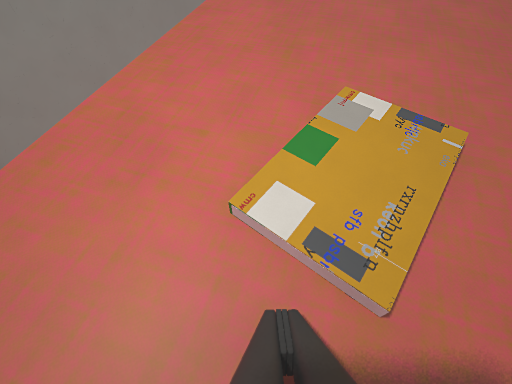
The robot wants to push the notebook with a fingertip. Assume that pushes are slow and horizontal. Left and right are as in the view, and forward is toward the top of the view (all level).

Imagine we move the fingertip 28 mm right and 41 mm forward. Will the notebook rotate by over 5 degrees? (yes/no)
no
